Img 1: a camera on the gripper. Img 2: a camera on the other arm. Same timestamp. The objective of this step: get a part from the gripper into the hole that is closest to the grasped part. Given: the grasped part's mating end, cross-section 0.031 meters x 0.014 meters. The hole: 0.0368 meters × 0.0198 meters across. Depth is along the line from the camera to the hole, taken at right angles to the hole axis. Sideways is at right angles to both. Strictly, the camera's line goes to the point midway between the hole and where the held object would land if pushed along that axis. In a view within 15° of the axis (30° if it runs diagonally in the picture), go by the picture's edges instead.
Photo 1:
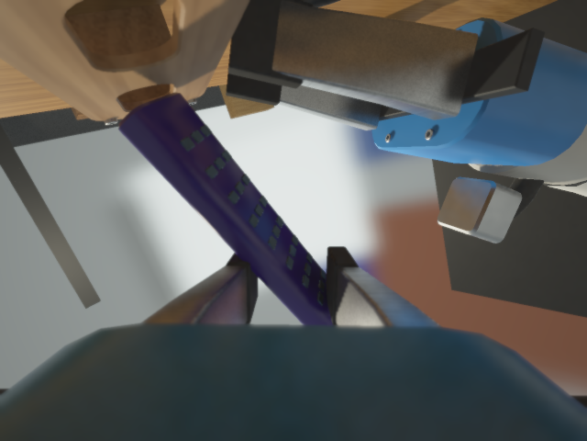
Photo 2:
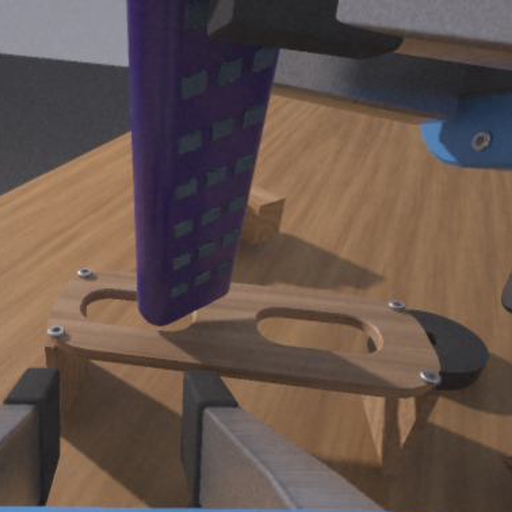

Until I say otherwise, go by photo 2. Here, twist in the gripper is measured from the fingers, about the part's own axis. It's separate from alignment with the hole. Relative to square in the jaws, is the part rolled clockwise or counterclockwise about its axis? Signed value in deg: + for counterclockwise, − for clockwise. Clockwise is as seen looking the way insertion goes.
11

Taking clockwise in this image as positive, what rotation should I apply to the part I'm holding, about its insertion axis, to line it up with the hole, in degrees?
+40°

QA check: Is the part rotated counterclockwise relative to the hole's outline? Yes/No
Yes

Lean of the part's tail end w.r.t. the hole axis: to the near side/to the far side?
Near side

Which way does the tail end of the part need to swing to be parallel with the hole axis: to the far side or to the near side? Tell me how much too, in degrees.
20 degrees to the far side

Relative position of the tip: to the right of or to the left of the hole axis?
Right

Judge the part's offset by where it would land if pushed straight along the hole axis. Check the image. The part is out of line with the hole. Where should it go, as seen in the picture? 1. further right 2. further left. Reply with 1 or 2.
2
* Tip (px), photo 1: (149, 107)
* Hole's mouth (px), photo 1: (148, 99)
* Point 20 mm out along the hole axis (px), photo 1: (169, 149)
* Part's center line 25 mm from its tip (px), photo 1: (199, 164)
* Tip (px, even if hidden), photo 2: (184, 297)
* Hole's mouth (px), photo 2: (137, 308)
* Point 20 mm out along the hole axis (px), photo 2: (139, 253)
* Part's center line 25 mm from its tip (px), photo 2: (188, 243)
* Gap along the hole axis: 5.5 mm
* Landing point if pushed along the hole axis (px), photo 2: (182, 311)
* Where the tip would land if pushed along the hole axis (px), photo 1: (143, 91)
